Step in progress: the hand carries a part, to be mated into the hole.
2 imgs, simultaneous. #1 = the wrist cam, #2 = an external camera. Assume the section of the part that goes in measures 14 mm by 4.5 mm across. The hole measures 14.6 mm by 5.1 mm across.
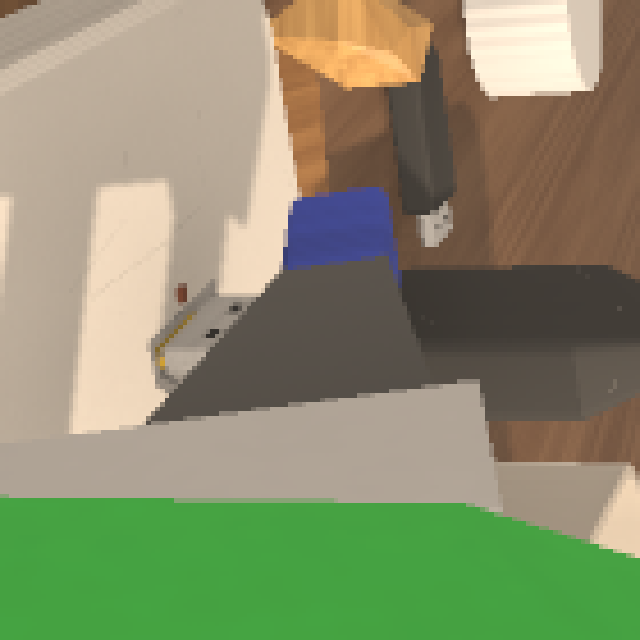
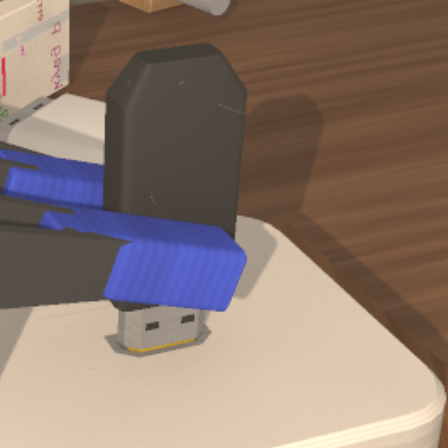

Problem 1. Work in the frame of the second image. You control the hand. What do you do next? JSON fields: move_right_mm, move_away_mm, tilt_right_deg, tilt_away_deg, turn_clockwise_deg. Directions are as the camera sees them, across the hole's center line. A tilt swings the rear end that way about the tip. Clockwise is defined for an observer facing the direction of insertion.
{"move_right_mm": -0.3, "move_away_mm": -0.1, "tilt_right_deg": 0, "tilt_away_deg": 0, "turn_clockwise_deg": 0}
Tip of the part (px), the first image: [192, 340]
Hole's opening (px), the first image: [189, 341]
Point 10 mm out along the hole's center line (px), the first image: [275, 341]
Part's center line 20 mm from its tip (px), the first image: [369, 339]
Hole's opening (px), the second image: [161, 338]
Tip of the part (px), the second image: [162, 337]
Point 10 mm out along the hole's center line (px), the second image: [163, 285]
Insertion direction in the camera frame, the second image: [0.01, 0.88, 0.47]
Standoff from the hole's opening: 0.2 mm
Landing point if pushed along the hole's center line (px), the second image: [162, 338]
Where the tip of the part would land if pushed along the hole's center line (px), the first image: [190, 340]

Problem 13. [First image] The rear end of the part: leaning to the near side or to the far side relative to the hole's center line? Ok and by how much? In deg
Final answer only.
0°
